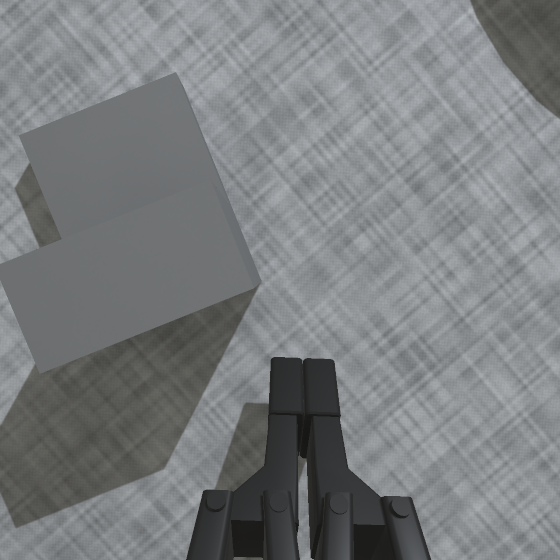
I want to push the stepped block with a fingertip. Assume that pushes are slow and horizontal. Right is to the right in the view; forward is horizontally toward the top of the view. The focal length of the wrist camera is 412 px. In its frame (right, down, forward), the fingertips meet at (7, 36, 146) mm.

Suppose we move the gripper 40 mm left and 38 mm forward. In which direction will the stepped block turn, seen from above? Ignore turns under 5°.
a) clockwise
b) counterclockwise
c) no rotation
c

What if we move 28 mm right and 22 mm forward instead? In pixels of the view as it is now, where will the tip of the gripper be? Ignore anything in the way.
(380, 318)
